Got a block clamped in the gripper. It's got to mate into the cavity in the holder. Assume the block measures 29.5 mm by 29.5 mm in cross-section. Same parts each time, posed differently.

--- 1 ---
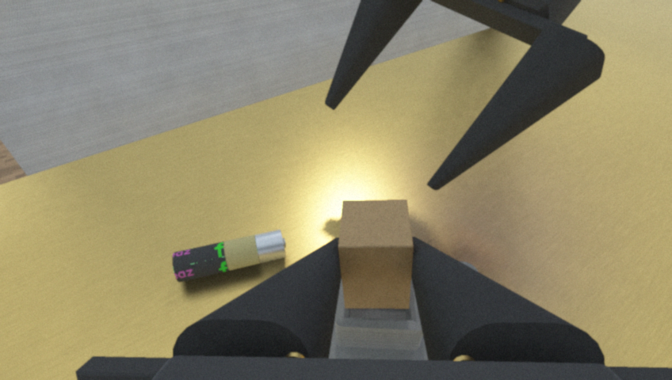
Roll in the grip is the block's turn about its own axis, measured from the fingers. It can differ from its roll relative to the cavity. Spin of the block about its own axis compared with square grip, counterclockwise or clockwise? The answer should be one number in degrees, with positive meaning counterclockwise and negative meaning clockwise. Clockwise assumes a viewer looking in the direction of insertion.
0.0
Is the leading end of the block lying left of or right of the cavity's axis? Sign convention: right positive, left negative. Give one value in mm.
-1.9
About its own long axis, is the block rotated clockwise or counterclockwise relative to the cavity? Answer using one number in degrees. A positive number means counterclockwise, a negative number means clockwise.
0.0
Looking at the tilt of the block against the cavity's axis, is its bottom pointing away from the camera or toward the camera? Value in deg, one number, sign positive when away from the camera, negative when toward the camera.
-3.4
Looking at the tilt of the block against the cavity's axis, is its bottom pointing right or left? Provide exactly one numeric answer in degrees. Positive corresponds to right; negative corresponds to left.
4.5

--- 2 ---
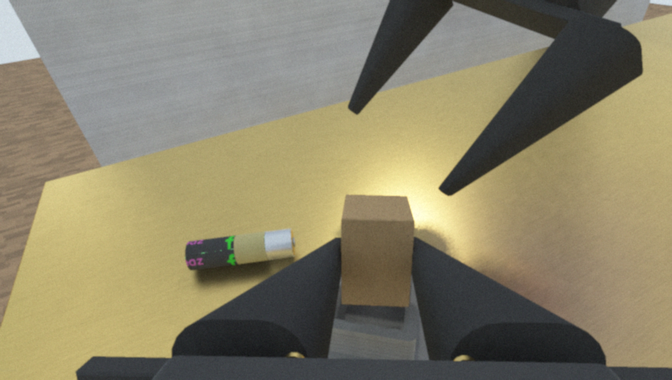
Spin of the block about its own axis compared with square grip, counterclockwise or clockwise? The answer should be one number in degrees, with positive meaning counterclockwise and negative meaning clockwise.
0.5
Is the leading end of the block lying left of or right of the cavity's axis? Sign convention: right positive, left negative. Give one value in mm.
0.2
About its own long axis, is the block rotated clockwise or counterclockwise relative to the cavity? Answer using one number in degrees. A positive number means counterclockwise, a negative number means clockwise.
10.0
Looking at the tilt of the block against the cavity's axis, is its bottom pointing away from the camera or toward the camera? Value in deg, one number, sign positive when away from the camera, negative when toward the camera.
-18.6
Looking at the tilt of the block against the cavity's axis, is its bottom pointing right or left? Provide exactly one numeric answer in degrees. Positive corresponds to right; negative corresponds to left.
-2.8

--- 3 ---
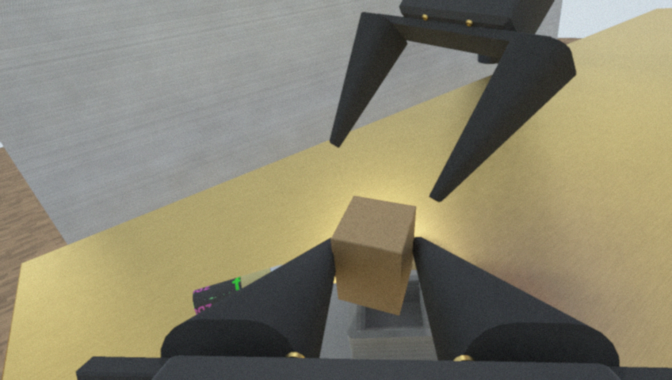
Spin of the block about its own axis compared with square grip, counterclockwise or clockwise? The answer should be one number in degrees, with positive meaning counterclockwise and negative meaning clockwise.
-16.7
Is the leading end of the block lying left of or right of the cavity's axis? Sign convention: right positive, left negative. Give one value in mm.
-6.3
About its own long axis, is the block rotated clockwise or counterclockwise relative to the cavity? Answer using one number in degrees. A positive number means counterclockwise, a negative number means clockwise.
-16.7
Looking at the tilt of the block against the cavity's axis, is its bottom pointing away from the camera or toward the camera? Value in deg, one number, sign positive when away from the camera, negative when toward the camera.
7.6
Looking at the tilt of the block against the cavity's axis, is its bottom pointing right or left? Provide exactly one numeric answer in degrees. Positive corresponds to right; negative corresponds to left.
-4.2
